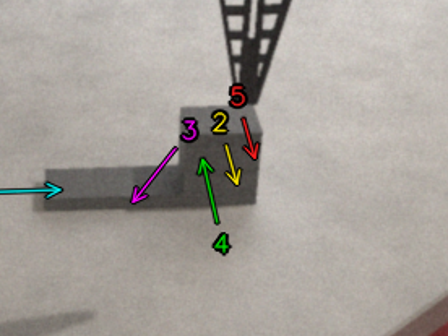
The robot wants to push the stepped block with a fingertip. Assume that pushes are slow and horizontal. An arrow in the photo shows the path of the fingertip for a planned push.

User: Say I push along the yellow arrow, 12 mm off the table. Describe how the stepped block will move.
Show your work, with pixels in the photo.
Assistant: The push goes from (226, 145) to (236, 183).
In the photo, it goes mostly down.
The center of mass is at (189, 164). Projected to the push's height, it's at (189, 177).
The push's line passes right of the center of mass.
Pushing down, right of the center of mass, turns it clockwise.
Answer: It slides, and turns clockwise by about 25° (seen from above).
